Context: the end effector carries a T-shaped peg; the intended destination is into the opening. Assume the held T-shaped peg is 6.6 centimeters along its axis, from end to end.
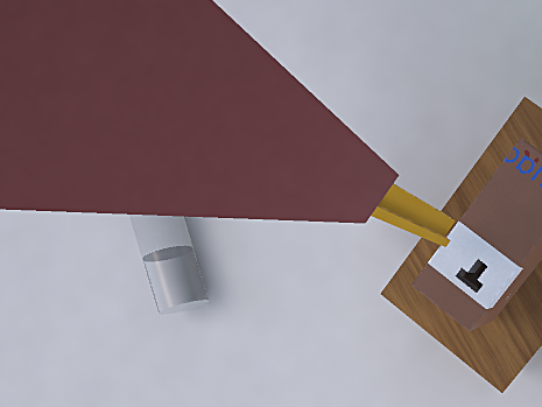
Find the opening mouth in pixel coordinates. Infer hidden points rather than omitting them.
[474, 273]

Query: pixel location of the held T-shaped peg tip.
[444, 229]

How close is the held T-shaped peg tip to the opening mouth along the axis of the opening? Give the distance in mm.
Hard to tell when looking along the axis: probably 0 to 17 mm. A look from the side would settle it.

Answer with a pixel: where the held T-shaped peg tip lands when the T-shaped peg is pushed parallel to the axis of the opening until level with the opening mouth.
[452, 232]

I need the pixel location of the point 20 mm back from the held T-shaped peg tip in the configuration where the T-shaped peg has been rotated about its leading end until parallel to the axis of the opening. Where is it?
[427, 222]

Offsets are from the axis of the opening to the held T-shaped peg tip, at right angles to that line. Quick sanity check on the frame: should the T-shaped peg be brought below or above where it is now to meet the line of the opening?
Below

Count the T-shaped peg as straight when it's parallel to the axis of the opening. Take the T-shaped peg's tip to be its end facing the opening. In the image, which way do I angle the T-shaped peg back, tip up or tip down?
Tip up

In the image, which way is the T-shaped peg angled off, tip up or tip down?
Tip down

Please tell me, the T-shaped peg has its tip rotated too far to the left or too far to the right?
Too far to the right.

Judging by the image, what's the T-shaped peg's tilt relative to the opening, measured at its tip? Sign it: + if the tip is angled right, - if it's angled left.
6°
